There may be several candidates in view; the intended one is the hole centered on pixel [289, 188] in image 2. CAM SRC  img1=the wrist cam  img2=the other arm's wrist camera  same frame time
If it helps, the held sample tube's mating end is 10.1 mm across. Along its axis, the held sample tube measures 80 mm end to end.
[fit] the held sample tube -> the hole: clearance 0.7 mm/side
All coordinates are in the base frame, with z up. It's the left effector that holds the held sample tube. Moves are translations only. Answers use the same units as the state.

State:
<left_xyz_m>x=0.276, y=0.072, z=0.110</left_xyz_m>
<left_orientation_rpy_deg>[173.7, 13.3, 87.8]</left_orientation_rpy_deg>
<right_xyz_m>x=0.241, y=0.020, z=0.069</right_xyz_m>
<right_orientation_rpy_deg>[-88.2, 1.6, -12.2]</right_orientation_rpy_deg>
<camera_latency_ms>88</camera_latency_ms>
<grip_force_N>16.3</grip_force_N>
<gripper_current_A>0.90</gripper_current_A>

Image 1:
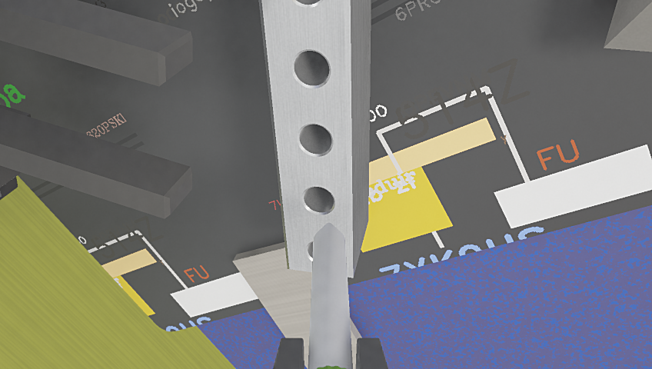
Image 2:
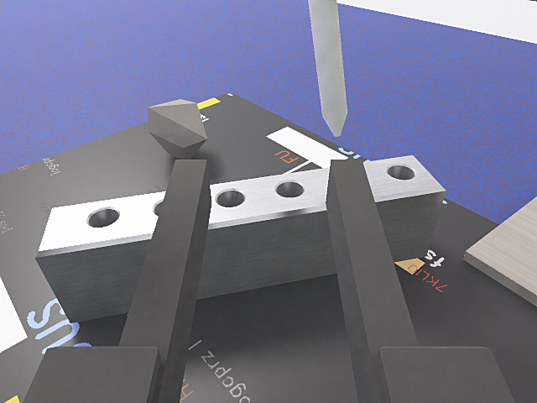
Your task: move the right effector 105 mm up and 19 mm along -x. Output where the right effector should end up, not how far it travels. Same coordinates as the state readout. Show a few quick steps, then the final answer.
Now at x=0.241, y=0.020, z=0.069
Move by x=-0.019, y=0.000, z=0.105
x: 0.241 - 0.019 = 0.222
y: 0.020 + 0.000 = 0.020
z: 0.069 + 0.105 = 0.174
Answer: x=0.222, y=0.020, z=0.174
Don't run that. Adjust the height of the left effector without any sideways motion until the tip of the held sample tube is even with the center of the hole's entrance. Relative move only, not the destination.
x=0.000, y=0.000, z=-0.017
